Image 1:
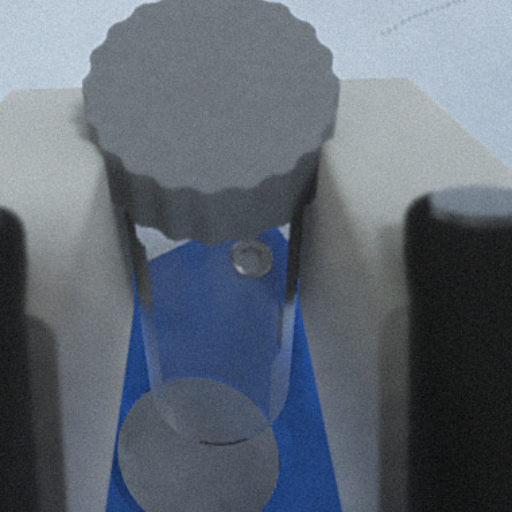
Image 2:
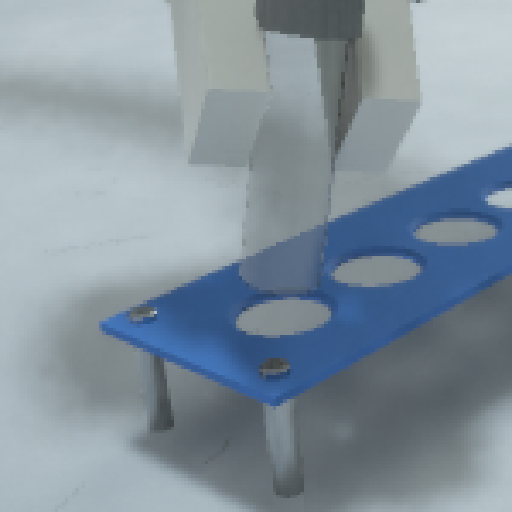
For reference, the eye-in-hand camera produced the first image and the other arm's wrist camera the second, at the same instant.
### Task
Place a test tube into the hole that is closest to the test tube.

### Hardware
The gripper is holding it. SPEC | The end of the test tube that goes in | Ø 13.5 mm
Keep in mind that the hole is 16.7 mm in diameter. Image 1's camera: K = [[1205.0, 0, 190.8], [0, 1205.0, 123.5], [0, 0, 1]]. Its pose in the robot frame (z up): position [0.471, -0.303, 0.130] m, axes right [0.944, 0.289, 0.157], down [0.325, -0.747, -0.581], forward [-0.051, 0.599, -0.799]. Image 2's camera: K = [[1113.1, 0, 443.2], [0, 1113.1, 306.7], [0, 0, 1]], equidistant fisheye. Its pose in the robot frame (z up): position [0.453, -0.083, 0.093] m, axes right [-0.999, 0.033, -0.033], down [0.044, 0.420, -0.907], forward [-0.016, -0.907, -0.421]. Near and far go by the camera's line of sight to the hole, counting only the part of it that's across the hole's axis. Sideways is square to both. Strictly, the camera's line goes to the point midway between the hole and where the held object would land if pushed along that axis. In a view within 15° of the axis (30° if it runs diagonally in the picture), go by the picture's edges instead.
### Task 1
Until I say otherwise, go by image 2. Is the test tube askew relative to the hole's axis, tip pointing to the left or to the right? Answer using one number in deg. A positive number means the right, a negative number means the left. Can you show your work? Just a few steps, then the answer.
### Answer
Tip at [279, 282]
30 mm back along its center line: [298, 103]
If it were straight, that would be at [263, 105]
The difference has a component of 35.4 px to the right
At about 6.42 px/mm, that's 35.4 / 6.42 = 5.5 mm
Its back end leans asin(5.5 / 30) = 11° that way, so its tip points to the left
Answer: -11

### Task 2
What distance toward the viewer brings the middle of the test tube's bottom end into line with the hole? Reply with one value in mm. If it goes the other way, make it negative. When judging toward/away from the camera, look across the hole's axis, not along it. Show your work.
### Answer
Image 2: tip at [279, 282], hole at [282, 310]
Image 1: tip at [219, 382], hole at [201, 448]
Let g be the gap along the axis, d the offset away from image 2's camera, and s the offset to the right in image 2
s ≈ -0.1 mm
In image 2 it looks 4.6 mm out along the axis: 0.91 g + 0.41 d = 4.6
In image 1 it looks 6.4 mm out along the axis: 0.39 g - 0.89 d - 0.23 s = 6.4
Solving: g = 6.9 mm, d = -4.1 mm
Answer: -4.1

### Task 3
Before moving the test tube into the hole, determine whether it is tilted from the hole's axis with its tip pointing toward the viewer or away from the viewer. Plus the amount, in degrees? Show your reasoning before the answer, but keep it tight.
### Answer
If it were straight, the test tube would be seen about 67° from end-on
It's seen about 69° from end-on
Its back end leans 69 - 67 = 2° away from the viewer, so its tip points toward the viewer
Answer: toward, 2°

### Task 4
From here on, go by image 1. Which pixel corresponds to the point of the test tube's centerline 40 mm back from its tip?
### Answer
[212, 154]

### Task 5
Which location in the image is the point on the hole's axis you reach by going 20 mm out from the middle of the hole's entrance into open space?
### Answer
[238, 364]

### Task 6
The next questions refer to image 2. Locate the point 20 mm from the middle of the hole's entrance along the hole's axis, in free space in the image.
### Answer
[271, 199]

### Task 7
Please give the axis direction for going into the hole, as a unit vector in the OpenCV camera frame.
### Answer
[0.03, 0.91, 0.42]

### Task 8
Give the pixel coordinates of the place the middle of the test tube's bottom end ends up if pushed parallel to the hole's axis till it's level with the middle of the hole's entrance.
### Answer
[283, 320]

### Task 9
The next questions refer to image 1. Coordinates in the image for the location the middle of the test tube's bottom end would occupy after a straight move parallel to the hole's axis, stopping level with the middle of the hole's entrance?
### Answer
[207, 410]

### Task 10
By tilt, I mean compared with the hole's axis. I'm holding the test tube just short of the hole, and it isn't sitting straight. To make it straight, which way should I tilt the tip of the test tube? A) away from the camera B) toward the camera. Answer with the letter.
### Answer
B

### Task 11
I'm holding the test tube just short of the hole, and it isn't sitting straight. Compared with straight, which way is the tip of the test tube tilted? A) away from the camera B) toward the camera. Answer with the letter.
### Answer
A
